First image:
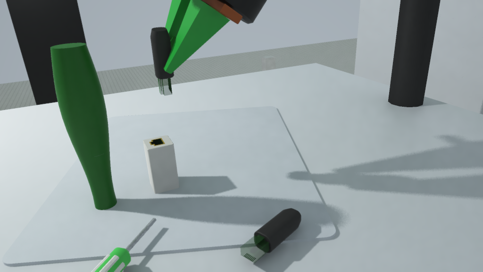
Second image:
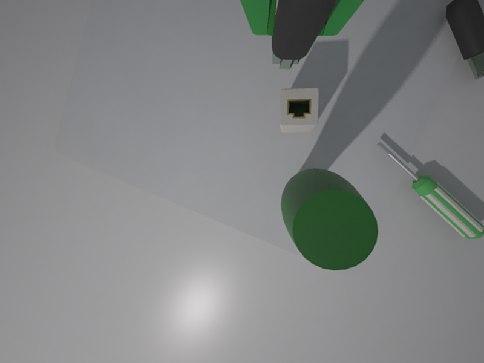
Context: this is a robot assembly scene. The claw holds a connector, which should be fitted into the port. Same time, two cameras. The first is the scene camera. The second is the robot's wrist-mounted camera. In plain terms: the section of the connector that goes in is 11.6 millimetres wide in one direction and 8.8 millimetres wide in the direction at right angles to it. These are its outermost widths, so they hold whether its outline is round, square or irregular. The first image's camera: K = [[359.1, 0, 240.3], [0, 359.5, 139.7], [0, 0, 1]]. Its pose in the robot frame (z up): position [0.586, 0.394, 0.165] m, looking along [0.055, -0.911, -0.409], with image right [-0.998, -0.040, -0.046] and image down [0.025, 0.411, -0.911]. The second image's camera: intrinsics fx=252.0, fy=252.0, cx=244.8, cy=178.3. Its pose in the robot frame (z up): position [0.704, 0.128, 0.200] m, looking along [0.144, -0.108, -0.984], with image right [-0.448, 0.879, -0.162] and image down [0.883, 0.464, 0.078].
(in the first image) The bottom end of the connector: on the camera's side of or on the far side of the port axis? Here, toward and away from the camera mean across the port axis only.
far side
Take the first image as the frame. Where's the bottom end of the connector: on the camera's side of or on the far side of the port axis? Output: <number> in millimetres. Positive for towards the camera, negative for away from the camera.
-11
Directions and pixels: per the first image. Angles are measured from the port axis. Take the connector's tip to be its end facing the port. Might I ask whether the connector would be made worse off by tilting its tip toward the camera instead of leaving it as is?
No
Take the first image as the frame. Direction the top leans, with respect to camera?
Toward the camera.
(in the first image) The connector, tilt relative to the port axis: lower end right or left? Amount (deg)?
left, 1 degree
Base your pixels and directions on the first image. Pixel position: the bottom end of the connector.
[166, 92]
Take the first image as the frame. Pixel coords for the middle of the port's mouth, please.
[157, 141]
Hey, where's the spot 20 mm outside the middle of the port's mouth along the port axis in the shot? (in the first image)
[154, 119]
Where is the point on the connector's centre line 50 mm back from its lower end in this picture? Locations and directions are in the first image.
[159, 32]
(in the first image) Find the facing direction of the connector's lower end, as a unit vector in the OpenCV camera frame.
[0.00, 0.85, 0.53]
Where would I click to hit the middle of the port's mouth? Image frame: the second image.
[299, 106]
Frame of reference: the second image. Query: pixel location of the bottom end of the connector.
[285, 56]
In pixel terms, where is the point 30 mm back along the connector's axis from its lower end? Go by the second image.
[297, 21]
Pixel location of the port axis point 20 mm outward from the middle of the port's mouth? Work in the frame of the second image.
[300, 99]
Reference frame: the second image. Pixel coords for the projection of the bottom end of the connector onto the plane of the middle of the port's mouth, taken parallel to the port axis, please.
[285, 82]
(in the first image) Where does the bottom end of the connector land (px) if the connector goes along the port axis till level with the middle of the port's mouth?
[172, 135]
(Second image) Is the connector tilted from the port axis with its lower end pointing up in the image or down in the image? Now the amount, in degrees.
up, 1 degree
